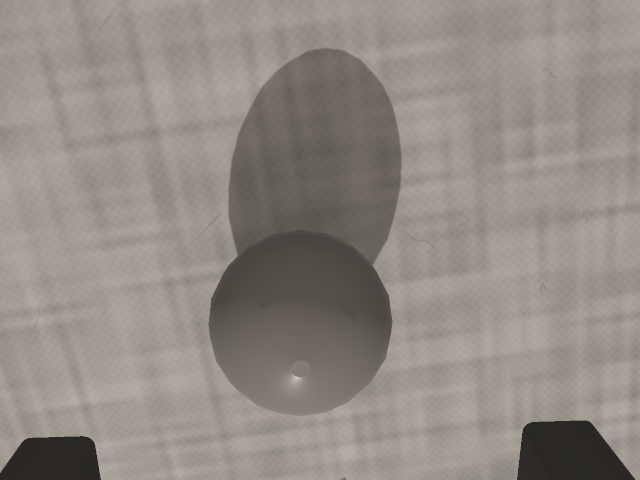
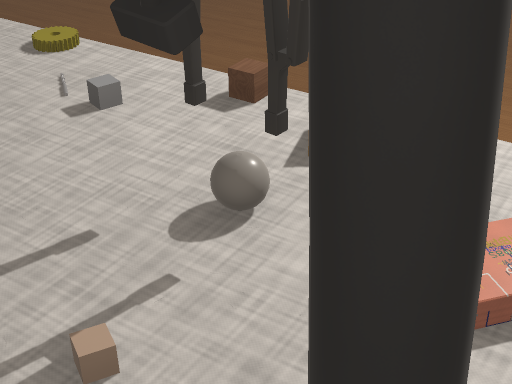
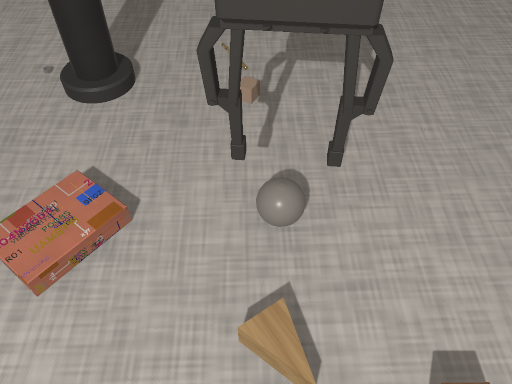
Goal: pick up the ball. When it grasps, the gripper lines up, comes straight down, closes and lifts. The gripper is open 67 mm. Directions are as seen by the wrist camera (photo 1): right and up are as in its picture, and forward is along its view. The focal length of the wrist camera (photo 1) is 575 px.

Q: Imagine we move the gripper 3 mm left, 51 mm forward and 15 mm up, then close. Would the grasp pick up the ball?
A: Yes
